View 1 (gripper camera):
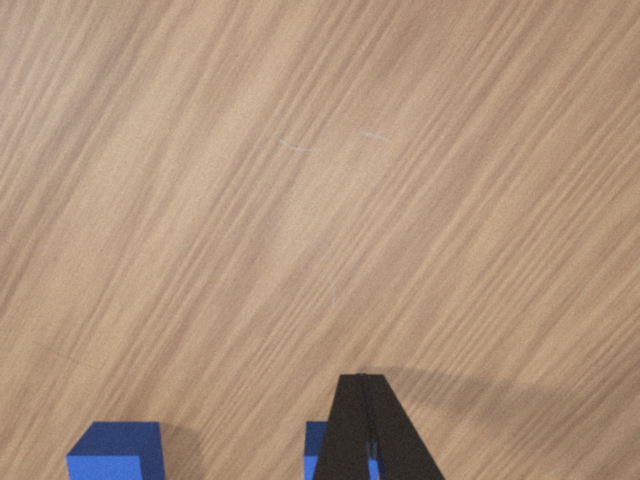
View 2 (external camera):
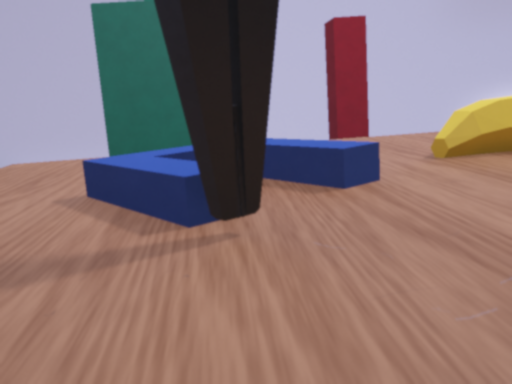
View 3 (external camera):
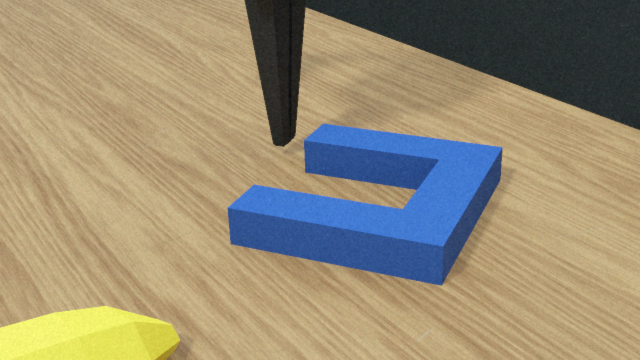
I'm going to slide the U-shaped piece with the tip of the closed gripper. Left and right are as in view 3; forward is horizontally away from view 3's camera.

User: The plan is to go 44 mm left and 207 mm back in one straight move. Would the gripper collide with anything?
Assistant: Yes
